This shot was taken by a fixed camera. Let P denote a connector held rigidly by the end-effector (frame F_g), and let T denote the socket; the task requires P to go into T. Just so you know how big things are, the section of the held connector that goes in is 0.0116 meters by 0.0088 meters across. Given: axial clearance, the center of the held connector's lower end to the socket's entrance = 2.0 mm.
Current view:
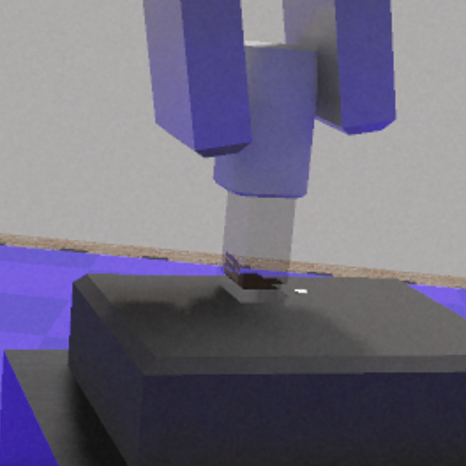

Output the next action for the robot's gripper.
It's lined up and straight, so push it straight in.
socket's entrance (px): [250, 292]
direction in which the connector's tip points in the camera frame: [-0.09, 0.97, 0.23]
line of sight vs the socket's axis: 76°
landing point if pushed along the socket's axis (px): [249, 292]
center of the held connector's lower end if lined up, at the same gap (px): [251, 280]
